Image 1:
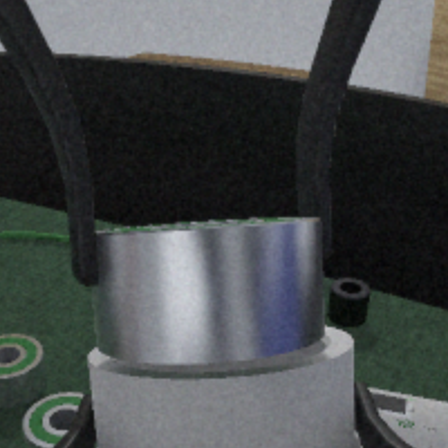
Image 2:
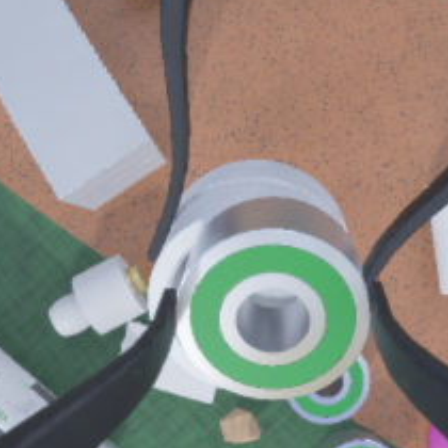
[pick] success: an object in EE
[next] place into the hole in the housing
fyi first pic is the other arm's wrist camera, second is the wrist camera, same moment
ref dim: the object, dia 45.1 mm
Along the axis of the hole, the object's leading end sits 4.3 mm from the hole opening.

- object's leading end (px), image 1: [211, 336]
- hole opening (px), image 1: [220, 344]
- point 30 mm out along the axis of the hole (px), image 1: [211, 205]
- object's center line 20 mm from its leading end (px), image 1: [204, 235]
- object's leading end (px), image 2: [273, 278]
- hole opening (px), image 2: [251, 307]
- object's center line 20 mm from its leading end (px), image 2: [272, 316]
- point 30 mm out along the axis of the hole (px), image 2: [246, 369]
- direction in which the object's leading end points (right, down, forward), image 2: [0.02, -0.36, 0.93]
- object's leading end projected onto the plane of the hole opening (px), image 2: [273, 271]
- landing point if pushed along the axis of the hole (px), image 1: [212, 357]
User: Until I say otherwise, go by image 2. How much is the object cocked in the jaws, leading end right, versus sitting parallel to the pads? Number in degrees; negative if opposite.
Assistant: 0
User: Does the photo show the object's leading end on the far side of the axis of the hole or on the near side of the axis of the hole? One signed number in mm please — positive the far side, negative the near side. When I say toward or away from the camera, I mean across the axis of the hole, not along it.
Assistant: -11.3
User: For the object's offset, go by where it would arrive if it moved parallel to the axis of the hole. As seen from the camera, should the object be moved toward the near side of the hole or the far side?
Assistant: far
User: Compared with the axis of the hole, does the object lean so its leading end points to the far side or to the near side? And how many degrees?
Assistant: 0°
